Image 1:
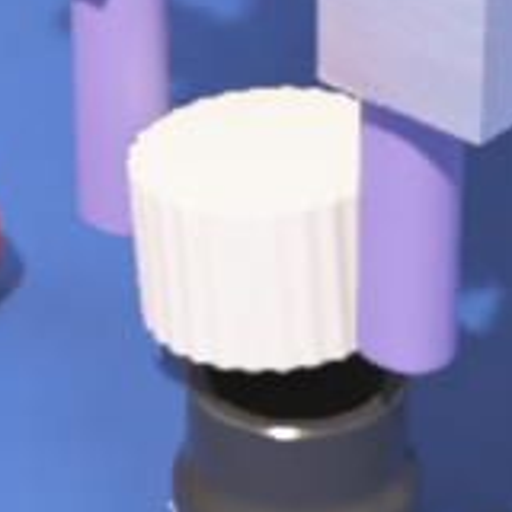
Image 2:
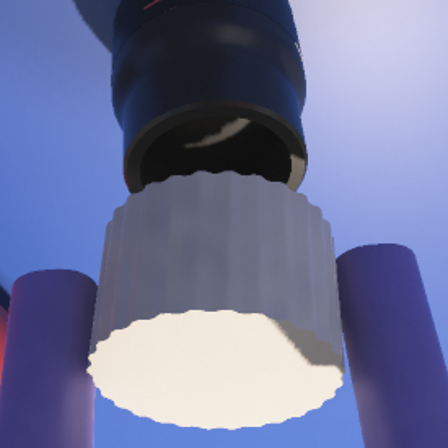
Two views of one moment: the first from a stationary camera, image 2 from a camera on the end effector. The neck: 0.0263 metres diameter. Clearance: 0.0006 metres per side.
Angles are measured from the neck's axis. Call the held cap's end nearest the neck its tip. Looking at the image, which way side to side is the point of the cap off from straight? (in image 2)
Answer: Right
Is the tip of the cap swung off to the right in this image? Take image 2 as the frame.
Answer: Yes.
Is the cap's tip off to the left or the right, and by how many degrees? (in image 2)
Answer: The right, 5°
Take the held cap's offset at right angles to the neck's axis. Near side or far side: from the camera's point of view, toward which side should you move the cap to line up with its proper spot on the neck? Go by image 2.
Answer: Near side
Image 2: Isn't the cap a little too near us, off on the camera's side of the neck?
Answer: No
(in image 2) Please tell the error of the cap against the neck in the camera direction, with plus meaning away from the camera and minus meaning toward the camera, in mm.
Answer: +3.0 mm
